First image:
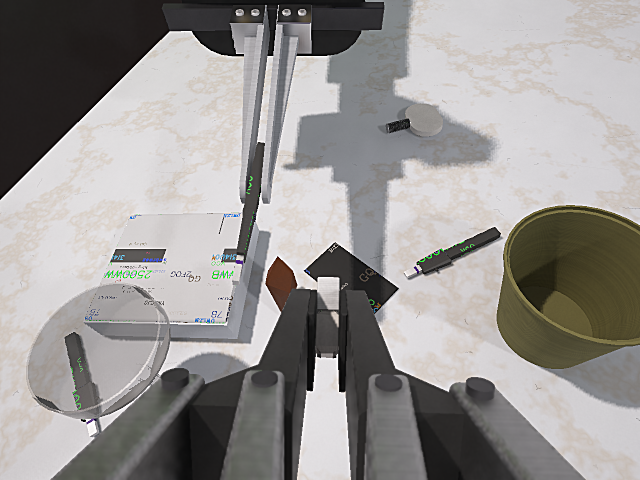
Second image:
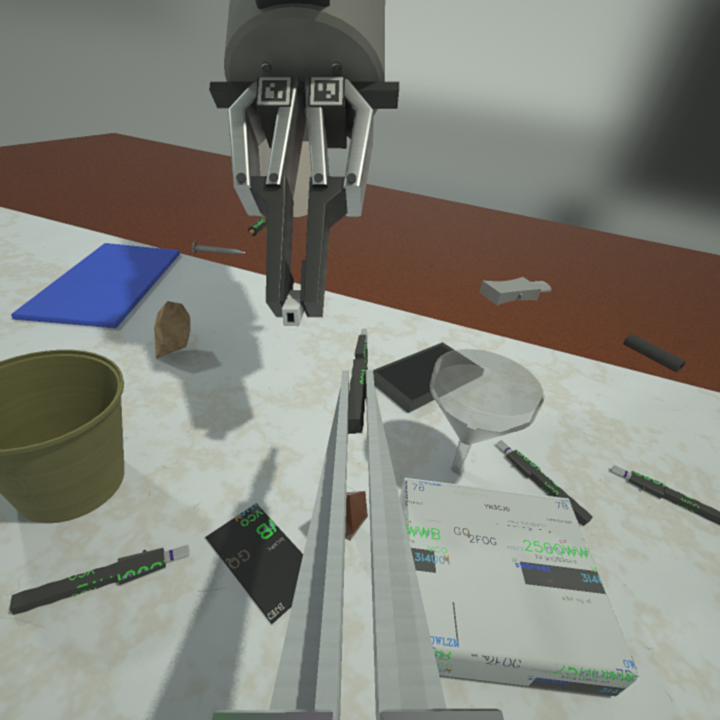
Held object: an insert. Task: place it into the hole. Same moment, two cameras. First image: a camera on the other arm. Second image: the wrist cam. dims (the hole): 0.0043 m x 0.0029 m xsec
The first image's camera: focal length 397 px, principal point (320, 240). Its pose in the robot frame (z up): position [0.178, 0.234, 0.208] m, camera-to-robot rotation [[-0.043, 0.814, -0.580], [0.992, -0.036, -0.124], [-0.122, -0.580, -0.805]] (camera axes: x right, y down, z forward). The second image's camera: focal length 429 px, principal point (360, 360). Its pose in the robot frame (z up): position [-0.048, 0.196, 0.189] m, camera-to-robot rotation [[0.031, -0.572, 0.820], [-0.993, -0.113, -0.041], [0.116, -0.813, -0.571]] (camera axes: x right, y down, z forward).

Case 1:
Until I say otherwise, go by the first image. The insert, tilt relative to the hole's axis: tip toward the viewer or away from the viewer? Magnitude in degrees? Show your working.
Tip at (235, 283)
50 mm back along its center line: (257, 172)
If it were straight, that would be at (252, 171)
The difference has a component of 0.5 px away from the viewer
At about 1.58 px/mm, that's 0.5 / 1.58 = 0.3 mm
Its rear end leans asin(0.3 / 50) = 0° that way
=> 0°
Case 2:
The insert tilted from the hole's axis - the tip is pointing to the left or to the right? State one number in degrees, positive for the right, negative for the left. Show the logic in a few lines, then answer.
Tip at (235, 283)
50 mm back along its center line: (257, 172)
If it were straight, that would be at (252, 171)
The difference has a component of 5.3 px to the right
At about 2.47 px/mm, that's 5.3 / 2.47 = 2.1 mm
Its rear end leans asin(2.1 / 50) = 2° that way, so its tip points to the left
=> -2
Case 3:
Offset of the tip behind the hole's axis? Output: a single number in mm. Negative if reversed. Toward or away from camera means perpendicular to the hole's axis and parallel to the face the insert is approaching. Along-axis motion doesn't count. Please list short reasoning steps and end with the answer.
The first image: tip at (235, 283), hole at (328, 282)
The second image: tip at (364, 332), hole at (290, 317)
Let g be the gap along the axis, d the offset away from the first image's camera, and s the offset to the right in the first image
s ≈ -31.1 mm
In the first image it looks -1.2 mm out along the axis: 0.91 g - 0.41 d - 0.05 s = -1.2
In the second image it looks -6.0 mm out along the axis: 0.44 g + 0.77 d + 0.46 s = -6.0
Solving: g = 1.5 mm, d = 10.0 mm
=> 10.0
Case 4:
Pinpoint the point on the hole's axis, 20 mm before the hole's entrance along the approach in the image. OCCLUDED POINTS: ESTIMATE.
(329, 230)
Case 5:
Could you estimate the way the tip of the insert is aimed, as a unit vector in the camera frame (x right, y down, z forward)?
[-0.07, 0.85, -0.52]
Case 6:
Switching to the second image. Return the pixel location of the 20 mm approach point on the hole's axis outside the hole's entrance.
(282, 338)
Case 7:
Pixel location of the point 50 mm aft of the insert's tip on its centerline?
(356, 399)
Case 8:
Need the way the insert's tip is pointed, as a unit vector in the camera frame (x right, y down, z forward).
[0.06, -0.51, 0.86]
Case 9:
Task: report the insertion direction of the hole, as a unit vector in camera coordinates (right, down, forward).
[0.02, -0.50, 0.87]
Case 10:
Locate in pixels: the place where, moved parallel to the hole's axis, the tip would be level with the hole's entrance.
(364, 330)
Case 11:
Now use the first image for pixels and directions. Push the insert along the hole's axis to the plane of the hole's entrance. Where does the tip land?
(235, 286)
